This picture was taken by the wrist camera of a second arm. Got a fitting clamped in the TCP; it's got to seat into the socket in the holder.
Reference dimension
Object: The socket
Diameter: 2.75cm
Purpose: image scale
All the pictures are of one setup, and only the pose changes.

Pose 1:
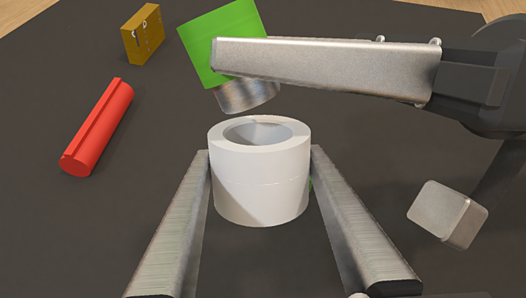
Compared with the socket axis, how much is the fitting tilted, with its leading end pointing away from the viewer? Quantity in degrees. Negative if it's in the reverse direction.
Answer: -3

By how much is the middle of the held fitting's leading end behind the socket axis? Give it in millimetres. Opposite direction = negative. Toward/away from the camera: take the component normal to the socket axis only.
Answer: -2

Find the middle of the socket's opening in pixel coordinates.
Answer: (259, 131)

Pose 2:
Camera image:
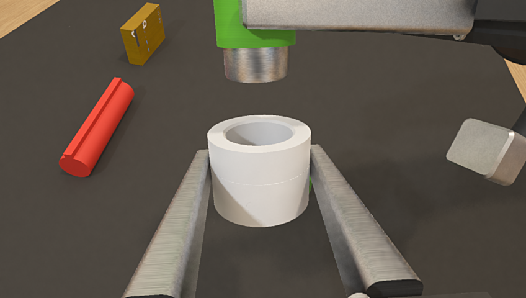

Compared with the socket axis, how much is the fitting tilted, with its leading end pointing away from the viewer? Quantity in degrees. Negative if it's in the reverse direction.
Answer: 0

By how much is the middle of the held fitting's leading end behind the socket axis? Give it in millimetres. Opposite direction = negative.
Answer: 0

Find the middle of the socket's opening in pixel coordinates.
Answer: (259, 131)

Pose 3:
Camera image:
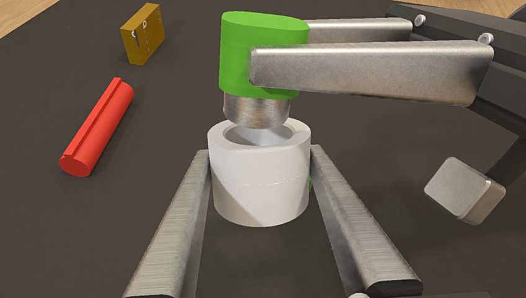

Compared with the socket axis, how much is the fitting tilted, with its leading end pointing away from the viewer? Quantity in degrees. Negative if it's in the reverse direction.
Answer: +7

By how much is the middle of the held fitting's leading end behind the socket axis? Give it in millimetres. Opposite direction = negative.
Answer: -8

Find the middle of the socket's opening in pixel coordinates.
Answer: (259, 131)

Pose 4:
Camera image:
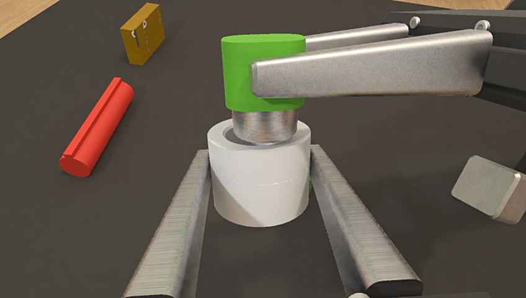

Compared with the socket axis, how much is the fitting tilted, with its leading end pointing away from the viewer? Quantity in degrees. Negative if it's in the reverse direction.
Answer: 0

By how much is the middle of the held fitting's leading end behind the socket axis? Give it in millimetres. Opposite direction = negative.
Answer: -8

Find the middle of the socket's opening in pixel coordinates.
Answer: (259, 131)

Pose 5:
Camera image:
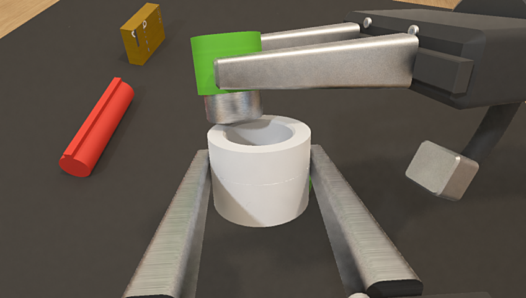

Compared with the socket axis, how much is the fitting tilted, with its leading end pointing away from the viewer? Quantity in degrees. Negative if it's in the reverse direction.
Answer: -10

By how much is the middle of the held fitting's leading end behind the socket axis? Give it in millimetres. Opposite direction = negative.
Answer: +11

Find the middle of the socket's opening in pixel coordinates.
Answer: (259, 131)

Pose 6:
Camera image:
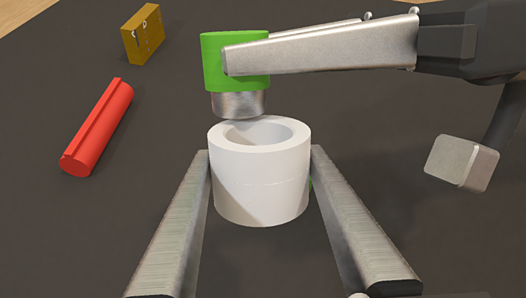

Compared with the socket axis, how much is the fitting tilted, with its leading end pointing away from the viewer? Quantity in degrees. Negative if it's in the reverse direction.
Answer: -2

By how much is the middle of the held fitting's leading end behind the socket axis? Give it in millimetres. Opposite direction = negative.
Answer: +19

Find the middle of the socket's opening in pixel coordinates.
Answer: (259, 131)

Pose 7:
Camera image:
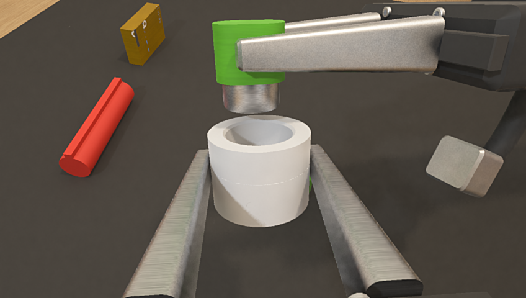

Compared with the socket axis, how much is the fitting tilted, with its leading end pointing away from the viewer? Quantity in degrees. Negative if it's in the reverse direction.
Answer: 0

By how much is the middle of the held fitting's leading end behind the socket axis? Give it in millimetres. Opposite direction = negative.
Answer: +13

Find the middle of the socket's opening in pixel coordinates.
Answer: (259, 131)
